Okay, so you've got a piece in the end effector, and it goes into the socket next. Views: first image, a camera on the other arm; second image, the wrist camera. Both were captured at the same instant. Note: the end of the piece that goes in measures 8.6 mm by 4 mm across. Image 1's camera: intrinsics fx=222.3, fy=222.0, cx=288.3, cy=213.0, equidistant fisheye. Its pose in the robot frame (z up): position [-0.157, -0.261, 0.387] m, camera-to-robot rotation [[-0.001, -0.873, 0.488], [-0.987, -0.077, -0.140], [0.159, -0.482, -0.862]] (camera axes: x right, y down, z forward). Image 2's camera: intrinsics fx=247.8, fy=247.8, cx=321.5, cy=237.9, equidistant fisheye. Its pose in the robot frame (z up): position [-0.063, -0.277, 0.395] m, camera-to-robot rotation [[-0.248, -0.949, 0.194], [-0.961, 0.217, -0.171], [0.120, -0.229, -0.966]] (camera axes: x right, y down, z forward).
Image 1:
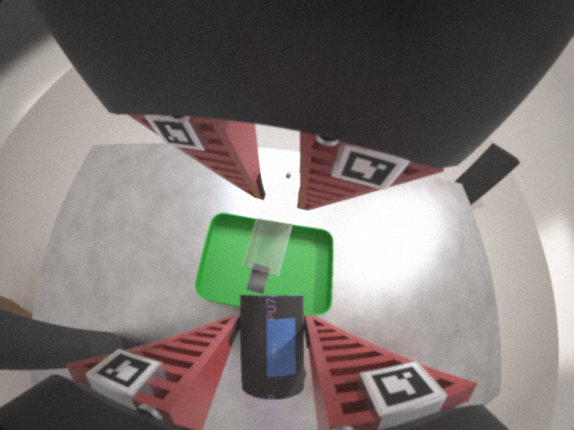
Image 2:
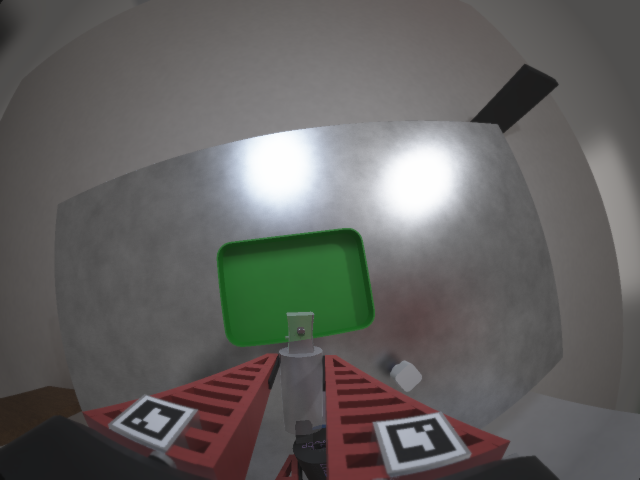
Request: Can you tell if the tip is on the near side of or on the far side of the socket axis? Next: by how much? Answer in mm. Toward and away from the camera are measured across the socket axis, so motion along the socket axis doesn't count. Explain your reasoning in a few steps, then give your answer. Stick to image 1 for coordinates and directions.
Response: Image 1: tip at (254, 291), socket at (269, 295)
Image 2: tip at (304, 440), socket at (319, 445)
Let g be the gap along the axis, d the offset away from image 1's camera, and s the offset to the right in image 1
s ≈ -7.1 mm
In image 1 it looks 1.9 mm out along the axis: 1.0 g + 0.02 d = 1.9
In image 2 it looks 5.4 mm out along the axis: 0.72 g + 0.68 d - 0.1 s = 5.4
Solving: g = 1.8 mm, d = 5.0 mm
Answer: Far side, 5.0 mm

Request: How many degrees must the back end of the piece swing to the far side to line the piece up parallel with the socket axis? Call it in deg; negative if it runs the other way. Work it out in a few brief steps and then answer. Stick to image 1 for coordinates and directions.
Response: If it were straight, the piece would be seen about 90° from end-on
It's seen about 87° from end-on
Its back end leans 90 - 87 = 3° to the near side, so its tip points to the far side
Answer: 3

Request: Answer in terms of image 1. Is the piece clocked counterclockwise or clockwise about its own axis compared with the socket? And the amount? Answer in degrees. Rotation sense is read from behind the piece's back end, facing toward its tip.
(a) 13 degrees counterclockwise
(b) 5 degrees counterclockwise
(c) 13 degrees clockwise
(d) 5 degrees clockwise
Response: a

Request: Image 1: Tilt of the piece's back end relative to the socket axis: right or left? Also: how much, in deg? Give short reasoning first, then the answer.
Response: Tip at (254, 291)
50 mm back along its center line: (280, 200)
If it were straight, that would be at (257, 198)
The difference has a component of 23.7 px right
At about 1.83 px/mm, that's 23.7 / 1.83 = 13.0 mm
Its back end leans asin(13.0 / 50) = 15° that way, so its tip points left
Answer: Right, 15 degrees
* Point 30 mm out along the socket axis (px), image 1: (269, 234)
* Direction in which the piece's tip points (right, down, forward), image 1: [-0.25, 0.91, -0.32]
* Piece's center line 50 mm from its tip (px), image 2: (301, 362)
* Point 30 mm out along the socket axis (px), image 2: (301, 403)
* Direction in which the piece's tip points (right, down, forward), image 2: [0.00, 1.00, -0.03]
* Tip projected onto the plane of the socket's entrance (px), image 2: (305, 442)
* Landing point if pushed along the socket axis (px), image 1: (254, 295)

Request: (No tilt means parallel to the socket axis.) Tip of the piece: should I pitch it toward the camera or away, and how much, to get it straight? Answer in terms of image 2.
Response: Toward, 5°

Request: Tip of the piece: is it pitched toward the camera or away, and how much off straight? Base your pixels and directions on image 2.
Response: Away, 5°

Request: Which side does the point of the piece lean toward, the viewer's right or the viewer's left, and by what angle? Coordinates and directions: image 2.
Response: The viewer's left, 14°

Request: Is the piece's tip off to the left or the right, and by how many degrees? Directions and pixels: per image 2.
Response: The left, 14°
